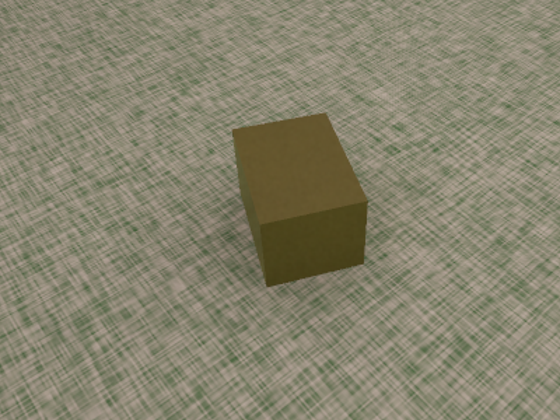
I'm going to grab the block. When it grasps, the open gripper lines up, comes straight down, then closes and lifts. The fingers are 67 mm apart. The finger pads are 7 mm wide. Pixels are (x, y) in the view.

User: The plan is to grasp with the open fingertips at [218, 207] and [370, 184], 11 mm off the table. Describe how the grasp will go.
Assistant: It's held firmly, and lifts cleanly.
